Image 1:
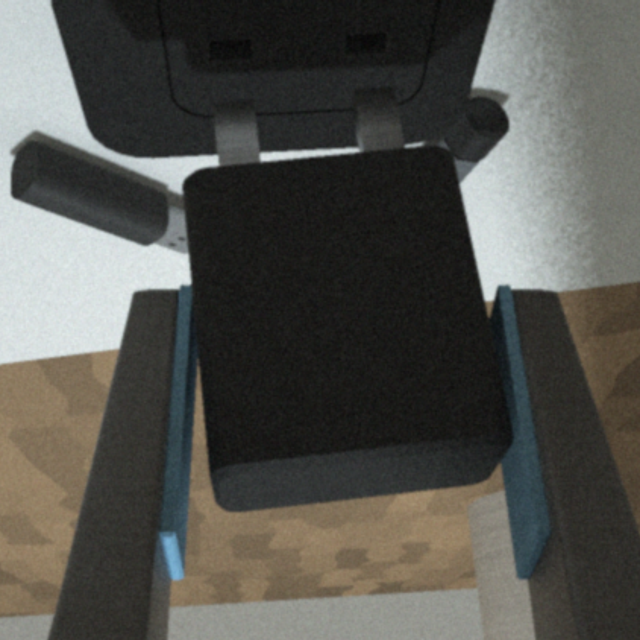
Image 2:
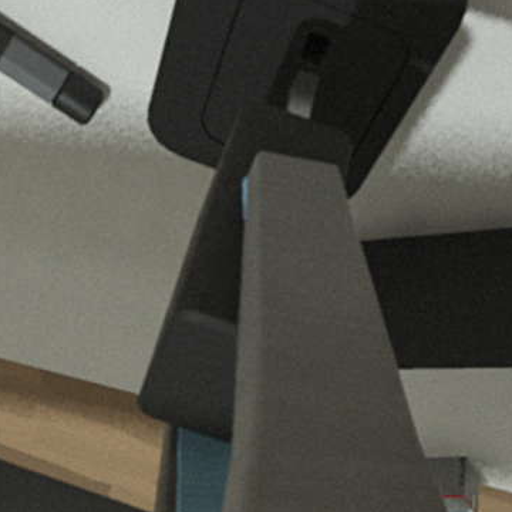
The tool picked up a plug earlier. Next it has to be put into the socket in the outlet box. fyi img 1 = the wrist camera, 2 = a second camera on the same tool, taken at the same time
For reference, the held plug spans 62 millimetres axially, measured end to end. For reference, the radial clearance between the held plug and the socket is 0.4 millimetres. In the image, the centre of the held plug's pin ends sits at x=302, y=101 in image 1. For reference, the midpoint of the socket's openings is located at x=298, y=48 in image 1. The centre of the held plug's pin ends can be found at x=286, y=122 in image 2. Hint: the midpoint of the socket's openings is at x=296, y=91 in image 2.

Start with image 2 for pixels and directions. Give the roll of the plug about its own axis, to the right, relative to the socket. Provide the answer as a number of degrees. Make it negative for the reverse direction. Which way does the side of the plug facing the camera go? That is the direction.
0

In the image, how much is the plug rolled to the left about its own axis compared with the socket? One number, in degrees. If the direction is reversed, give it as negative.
0

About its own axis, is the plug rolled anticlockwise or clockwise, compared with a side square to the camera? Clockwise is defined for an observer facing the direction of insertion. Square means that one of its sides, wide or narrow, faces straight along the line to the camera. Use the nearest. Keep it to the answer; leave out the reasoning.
Clockwise

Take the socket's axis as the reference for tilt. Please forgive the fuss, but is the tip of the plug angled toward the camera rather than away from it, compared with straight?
Yes

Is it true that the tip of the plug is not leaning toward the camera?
No

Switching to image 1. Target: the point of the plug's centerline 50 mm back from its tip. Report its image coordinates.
x=347, y=397

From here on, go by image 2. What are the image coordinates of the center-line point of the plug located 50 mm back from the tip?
x=228, y=328

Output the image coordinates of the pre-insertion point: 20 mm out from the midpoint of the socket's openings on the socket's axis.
x=278, y=157

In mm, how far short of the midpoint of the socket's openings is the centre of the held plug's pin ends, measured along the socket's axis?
10 mm

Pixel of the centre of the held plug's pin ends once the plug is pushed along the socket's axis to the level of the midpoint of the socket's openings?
x=295, y=91

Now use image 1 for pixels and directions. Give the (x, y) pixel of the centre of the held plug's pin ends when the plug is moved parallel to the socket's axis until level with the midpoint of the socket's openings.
x=298, y=50

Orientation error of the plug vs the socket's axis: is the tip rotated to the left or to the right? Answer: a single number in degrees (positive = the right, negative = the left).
-3

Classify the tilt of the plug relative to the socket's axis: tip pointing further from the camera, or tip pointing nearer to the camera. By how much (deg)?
0 degrees
